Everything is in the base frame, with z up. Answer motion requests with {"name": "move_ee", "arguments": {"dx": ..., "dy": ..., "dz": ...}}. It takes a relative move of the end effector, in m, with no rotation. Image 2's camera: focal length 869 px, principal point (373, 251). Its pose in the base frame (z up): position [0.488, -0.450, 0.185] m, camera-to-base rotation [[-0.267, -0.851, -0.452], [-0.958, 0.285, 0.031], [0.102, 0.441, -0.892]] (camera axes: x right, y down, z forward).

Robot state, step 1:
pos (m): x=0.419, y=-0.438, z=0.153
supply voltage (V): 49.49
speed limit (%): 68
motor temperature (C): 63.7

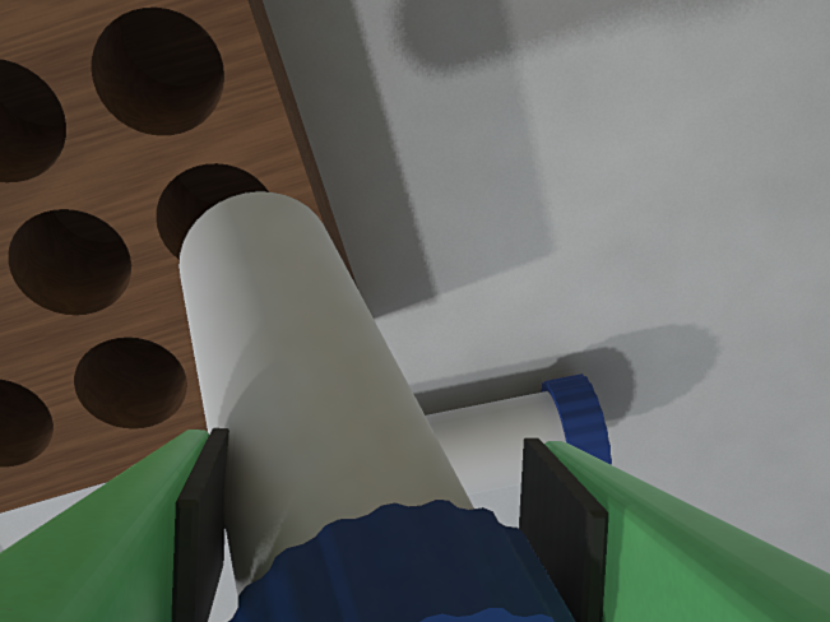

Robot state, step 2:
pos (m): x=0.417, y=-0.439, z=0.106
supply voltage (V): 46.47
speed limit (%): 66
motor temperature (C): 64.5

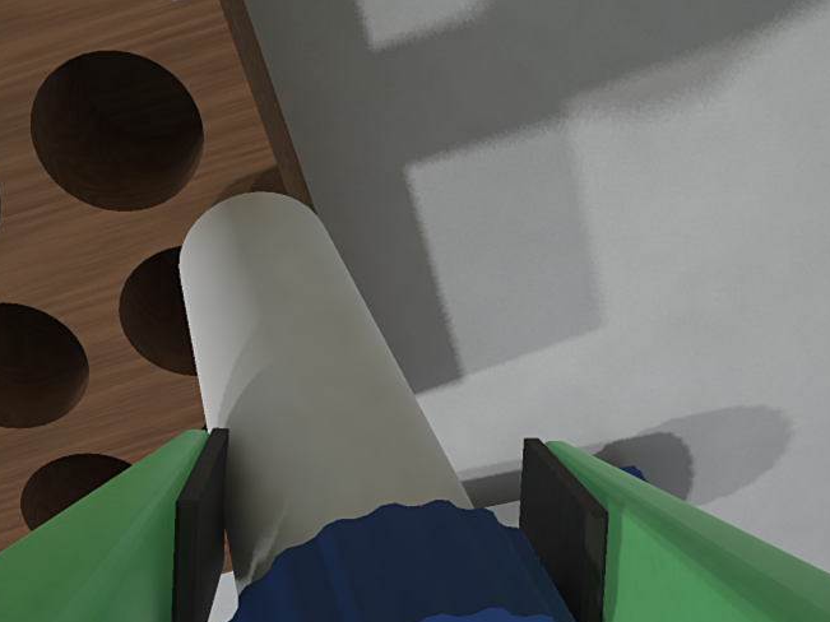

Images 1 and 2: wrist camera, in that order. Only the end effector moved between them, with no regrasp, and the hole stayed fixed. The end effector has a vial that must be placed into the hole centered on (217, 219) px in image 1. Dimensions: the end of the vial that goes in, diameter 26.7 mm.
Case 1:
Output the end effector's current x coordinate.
0.417 m
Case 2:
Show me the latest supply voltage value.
46.47 V
